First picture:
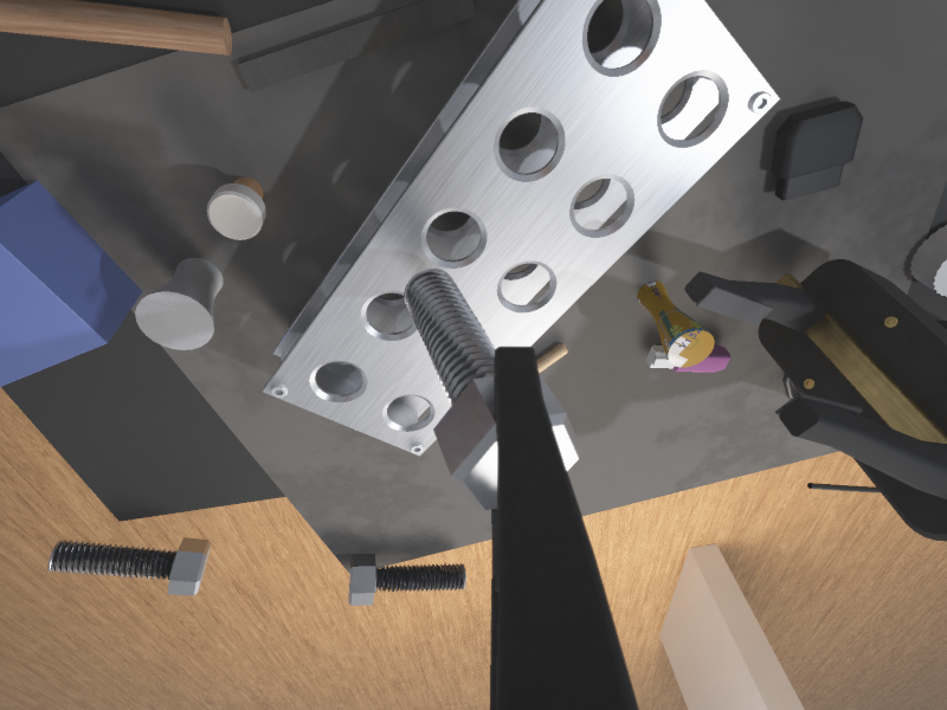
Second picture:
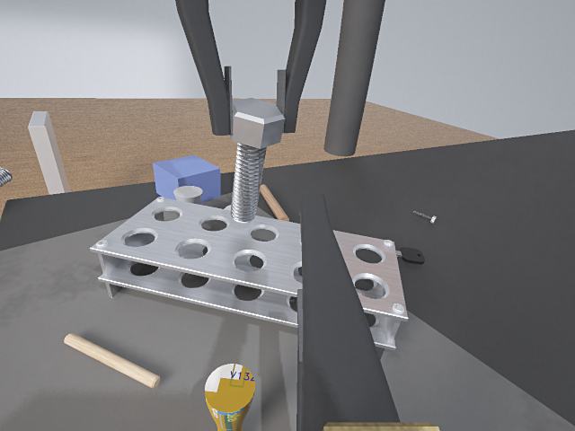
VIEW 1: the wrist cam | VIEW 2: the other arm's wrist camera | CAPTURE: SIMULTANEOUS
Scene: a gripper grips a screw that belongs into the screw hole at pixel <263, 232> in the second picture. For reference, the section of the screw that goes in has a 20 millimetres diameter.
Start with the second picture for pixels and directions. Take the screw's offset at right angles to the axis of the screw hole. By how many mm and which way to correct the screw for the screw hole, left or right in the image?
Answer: 17 mm right
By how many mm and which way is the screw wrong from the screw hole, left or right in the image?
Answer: 17 mm left
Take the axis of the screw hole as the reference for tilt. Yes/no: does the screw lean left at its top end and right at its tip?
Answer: no
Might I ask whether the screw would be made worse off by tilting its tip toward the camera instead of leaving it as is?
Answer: No
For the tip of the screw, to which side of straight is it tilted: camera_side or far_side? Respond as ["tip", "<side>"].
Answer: ["tip", "far_side"]
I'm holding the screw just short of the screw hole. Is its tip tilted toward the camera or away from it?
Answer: Away from the camera.
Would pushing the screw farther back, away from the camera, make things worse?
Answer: Yes
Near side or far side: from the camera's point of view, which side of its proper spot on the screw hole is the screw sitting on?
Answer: Far side
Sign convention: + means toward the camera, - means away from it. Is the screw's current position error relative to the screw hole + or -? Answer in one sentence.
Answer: The error is -.
